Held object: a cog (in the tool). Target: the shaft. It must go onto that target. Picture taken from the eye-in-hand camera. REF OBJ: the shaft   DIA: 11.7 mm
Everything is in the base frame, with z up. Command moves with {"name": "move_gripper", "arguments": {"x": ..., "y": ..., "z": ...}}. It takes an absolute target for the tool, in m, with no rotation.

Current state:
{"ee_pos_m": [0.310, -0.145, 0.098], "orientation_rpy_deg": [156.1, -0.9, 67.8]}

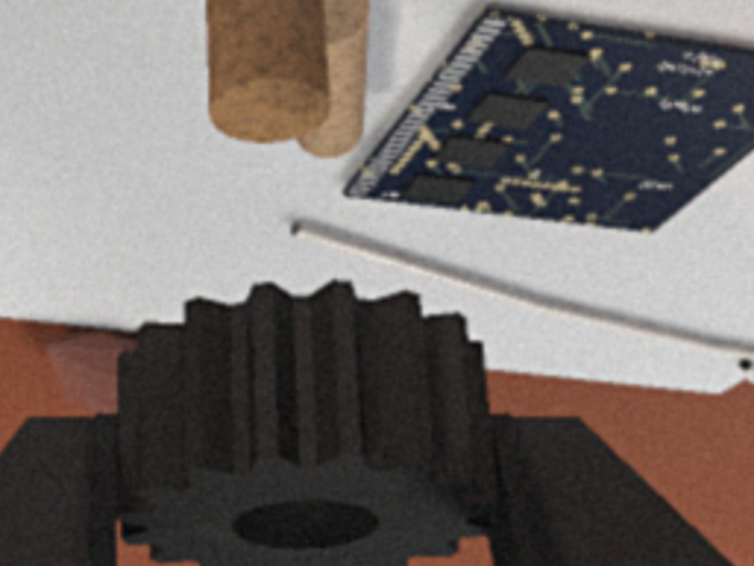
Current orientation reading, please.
[156.1, -0.9, 67.8]

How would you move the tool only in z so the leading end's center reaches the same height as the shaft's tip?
{"name": "move_gripper", "arguments": {"x": 0.310, "y": -0.145, "z": 0.071}}

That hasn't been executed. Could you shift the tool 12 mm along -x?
{"name": "move_gripper", "arguments": {"x": 0.298, "y": -0.145, "z": 0.098}}
